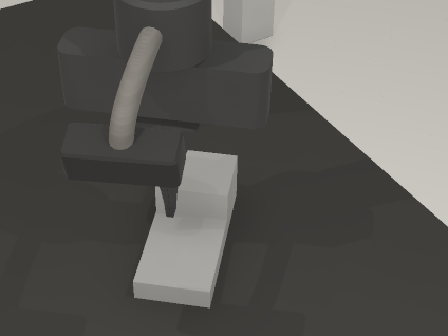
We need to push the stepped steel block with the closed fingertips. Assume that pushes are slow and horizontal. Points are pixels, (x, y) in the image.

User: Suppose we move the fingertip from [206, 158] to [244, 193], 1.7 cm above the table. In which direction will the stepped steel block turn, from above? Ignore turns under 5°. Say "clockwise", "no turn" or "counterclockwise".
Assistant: clockwise
